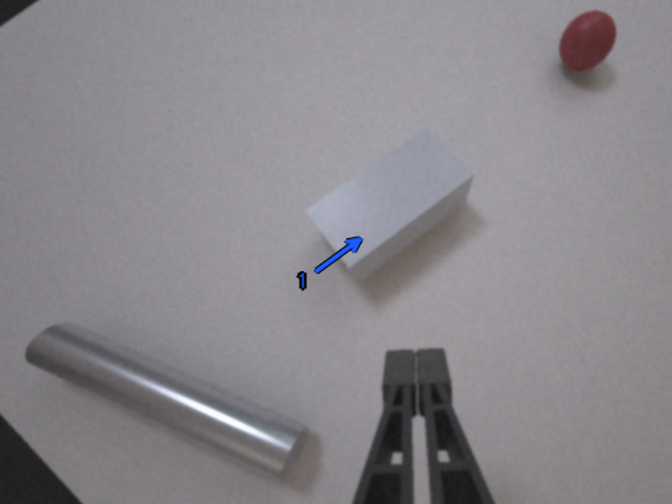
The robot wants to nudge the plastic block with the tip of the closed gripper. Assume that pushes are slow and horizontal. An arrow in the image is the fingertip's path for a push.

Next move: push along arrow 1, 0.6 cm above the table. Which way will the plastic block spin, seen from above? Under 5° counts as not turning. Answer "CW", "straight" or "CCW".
straight
